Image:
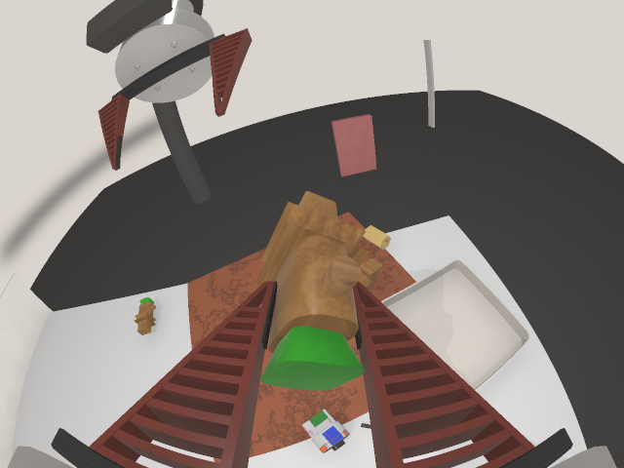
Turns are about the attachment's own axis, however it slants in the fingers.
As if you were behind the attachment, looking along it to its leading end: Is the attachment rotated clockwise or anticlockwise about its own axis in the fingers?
clockwise
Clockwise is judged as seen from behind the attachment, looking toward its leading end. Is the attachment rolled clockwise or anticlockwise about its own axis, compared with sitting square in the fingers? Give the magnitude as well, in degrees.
clockwise, 25°
